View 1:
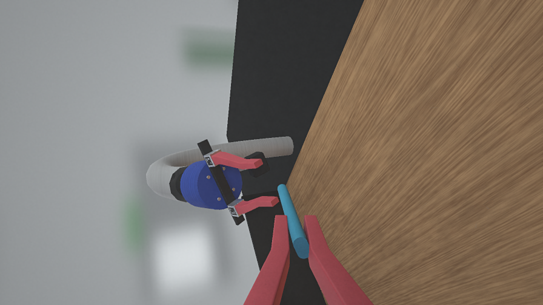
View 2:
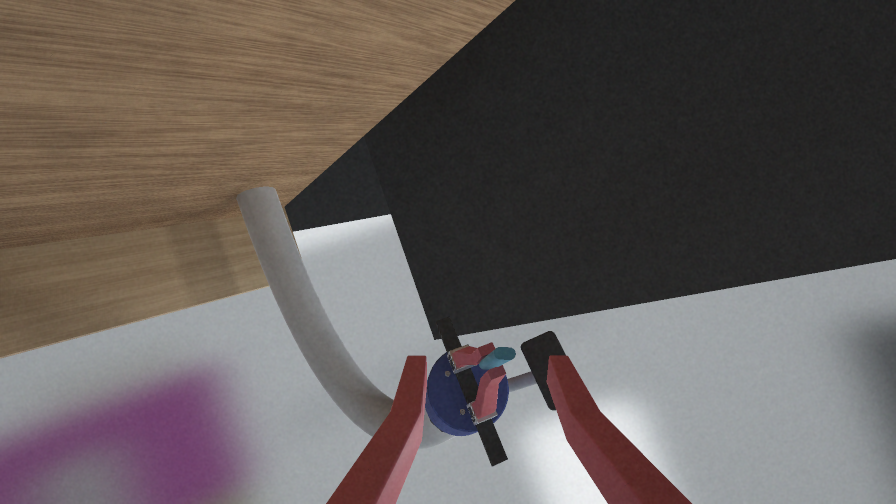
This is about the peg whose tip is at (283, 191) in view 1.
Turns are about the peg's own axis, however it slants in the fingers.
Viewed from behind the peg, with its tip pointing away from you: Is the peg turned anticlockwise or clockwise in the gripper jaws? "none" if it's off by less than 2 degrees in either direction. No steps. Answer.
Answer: anticlockwise

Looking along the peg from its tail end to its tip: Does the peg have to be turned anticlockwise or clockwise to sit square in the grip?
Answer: clockwise
